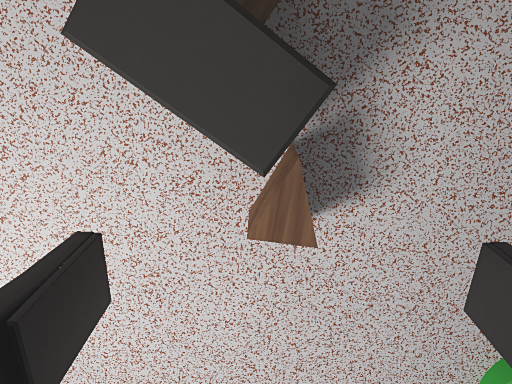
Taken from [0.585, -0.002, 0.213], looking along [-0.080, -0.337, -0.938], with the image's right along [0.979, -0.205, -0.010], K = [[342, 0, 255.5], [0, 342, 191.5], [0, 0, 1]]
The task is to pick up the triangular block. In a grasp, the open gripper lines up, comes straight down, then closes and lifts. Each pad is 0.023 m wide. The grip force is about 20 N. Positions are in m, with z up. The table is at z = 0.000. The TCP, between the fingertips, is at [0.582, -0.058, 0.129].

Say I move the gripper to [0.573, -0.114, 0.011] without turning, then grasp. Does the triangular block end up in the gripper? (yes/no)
no

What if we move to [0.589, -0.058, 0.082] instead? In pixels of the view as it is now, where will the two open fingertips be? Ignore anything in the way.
[171, 201] and [424, 208]

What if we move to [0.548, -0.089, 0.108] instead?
[74, 322] and [347, 329]

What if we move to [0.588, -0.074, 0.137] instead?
[136, 329] and [511, 339]
